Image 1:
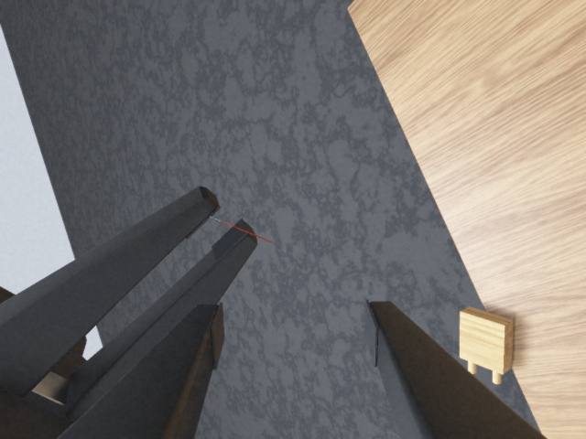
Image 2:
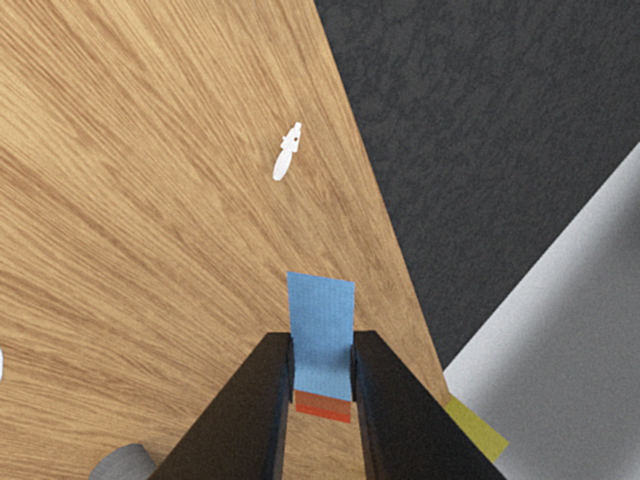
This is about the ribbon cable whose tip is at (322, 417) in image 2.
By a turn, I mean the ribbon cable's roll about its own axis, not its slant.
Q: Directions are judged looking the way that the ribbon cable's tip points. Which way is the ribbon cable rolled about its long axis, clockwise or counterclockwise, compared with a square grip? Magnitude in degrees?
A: Clockwise, 16°

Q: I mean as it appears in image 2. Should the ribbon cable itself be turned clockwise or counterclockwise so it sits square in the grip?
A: Counterclockwise
